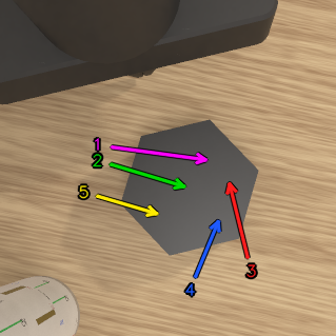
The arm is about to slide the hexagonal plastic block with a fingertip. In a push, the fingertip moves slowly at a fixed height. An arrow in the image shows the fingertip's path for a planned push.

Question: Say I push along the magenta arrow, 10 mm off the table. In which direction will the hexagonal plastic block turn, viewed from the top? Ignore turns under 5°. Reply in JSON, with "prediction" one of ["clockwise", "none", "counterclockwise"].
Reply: {"prediction": "clockwise"}
